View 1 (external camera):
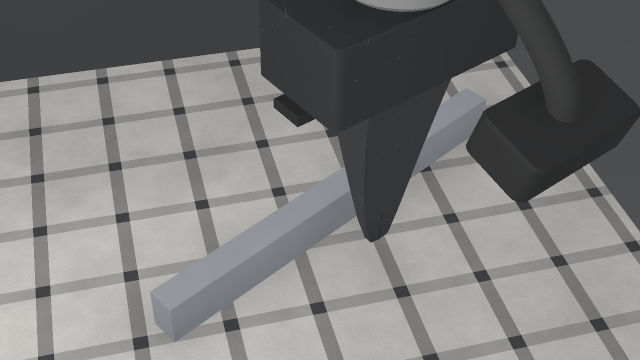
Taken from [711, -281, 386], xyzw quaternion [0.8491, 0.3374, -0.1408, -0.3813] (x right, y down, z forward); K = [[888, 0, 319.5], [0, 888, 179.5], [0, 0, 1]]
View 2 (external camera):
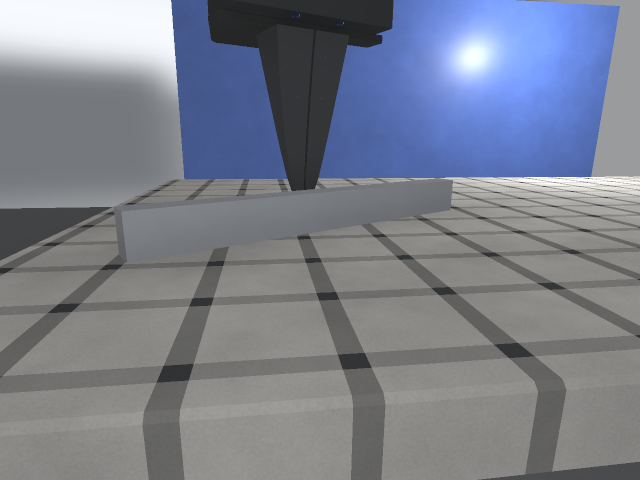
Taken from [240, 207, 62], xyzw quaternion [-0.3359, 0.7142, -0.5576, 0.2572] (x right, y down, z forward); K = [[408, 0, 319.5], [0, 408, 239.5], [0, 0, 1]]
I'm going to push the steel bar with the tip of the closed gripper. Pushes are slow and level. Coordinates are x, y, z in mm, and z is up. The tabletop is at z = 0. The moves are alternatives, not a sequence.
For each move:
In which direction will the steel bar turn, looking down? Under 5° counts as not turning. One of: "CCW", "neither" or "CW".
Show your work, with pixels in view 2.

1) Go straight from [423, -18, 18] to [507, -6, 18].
Center of mass: [326, 208]
Path: [397, 201] to [309, 190]
Looking along the push, its line passes 34 mm right of the center of mass.
Pushing on the right turns it counterclockwise.
Answer: CCW

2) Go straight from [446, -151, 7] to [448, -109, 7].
Center of mass: [326, 208]
Path: [468, 197] to [440, 201]
The line of the push goes through the center of mass.
That leaves almost no lever to turn it.
Answer: neither

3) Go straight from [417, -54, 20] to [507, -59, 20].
Center of mass: [326, 208]
Path: [435, 195] to [354, 184]
Looking along the push, its line passes 77 mm right of the center of mass.
Pushing on the right turns it counterclockwise.
Answer: CCW

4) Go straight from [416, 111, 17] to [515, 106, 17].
Center of mass: [326, 208]
Path: [238, 229] to [172, 203]
Looking along the push, its line passes 88 mm left of the center of mass.
Pushing on the left turns it clockwise.
Answer: CW

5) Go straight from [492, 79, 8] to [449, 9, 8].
Center of mass: [326, 208]
Path: [226, 217] to [344, 215]
Looking along the push, its line passes 2 mm left of the center of mass.
That leaves almost no lever to turn it.
Answer: neither
